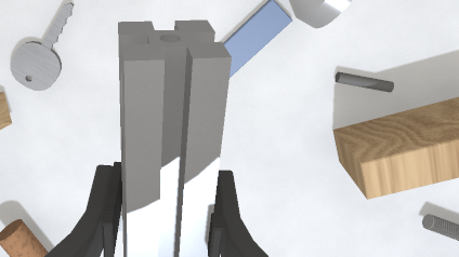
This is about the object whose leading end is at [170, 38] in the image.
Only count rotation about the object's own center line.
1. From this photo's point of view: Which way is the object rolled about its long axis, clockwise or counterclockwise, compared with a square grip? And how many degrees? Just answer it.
Counterclockwise, 10°

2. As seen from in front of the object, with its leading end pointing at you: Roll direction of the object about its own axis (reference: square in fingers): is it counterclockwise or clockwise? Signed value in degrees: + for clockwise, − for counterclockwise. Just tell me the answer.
-10
